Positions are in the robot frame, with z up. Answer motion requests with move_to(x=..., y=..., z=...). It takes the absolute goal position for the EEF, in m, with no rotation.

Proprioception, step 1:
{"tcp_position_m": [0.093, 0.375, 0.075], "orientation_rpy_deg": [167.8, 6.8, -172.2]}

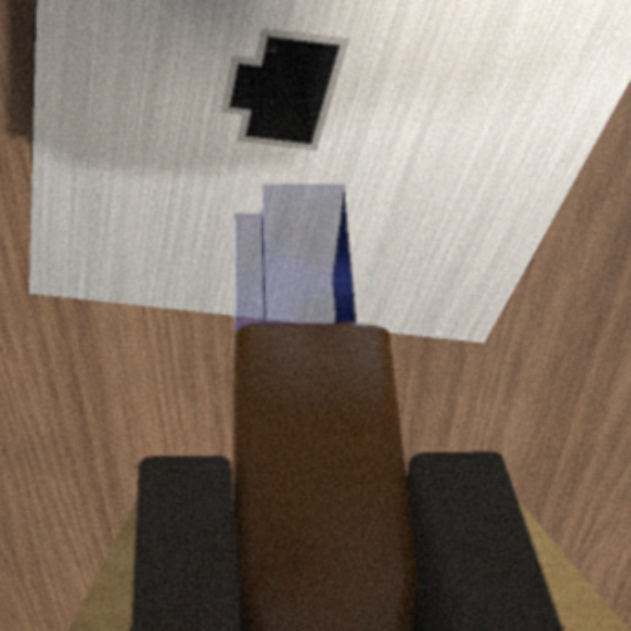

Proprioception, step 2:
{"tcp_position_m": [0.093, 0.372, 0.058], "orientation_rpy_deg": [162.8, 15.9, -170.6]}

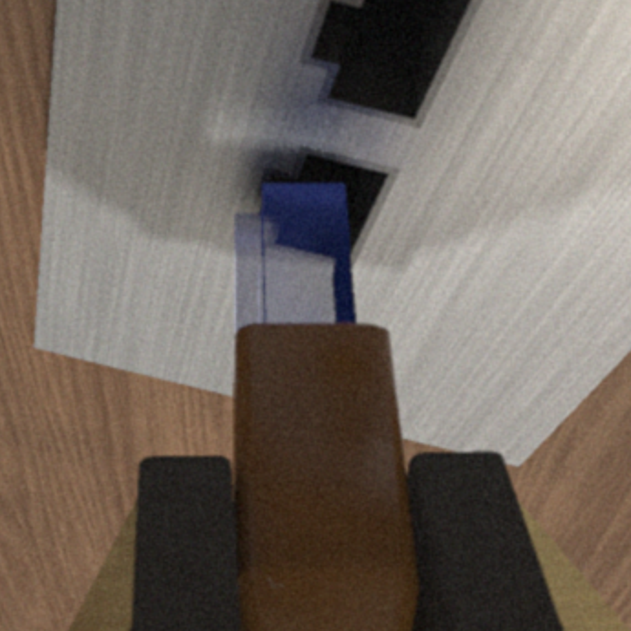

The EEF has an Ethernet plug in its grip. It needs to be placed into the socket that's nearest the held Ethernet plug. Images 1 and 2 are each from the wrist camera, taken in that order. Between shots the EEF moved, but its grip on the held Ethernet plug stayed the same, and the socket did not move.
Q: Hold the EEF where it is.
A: move_to(x=0.093, y=0.372, z=0.058)
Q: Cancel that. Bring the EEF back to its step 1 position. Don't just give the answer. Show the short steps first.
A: Now at [0.093, 0.372, 0.058]
Move by [0.000, 0.003, 0.017]
x: 0.093 + 0.000 = 0.093
y: 0.372 + 0.003 = 0.375
z: 0.058 + 0.017 = 0.075
Final answer: move_to(x=0.093, y=0.375, z=0.075)
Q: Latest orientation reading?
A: [162.8, 15.9, -170.6]
